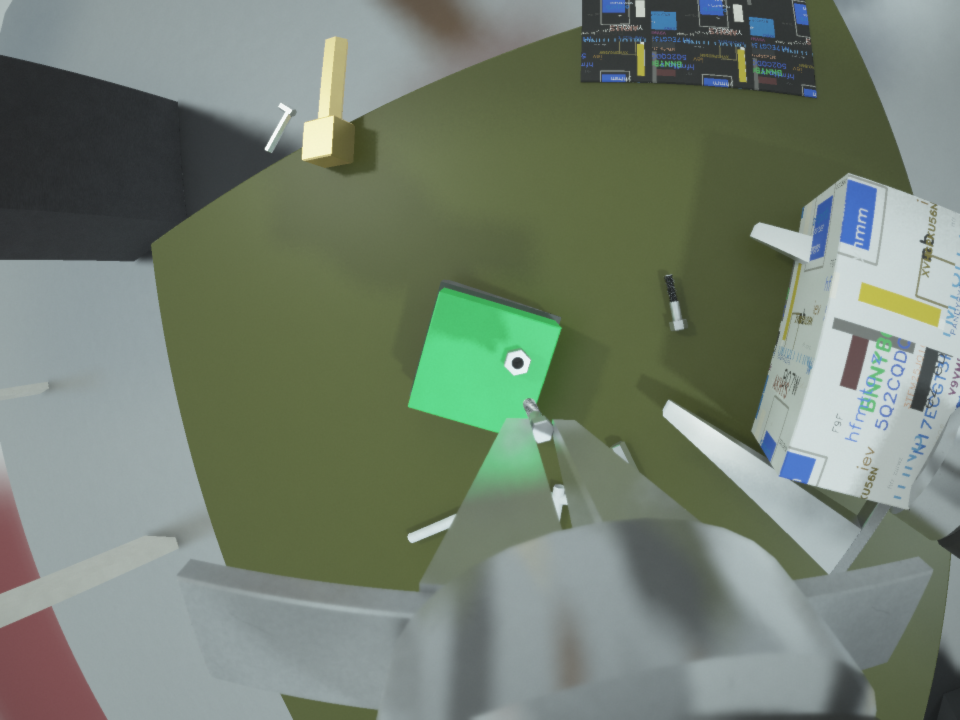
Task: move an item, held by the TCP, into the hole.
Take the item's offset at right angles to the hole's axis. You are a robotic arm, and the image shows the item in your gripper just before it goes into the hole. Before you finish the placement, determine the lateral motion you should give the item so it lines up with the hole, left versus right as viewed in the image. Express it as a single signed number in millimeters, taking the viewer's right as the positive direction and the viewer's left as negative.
-2.4 mm
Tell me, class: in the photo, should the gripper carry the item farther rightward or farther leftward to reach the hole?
It should carry it farther leftward.
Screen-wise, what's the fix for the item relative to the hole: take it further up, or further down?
Take it further up on the screen.
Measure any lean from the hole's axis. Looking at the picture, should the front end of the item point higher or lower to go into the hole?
lower
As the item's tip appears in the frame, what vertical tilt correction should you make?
Tip tilted down
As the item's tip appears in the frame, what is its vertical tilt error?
Tip tilted up
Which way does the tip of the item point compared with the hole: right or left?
Left
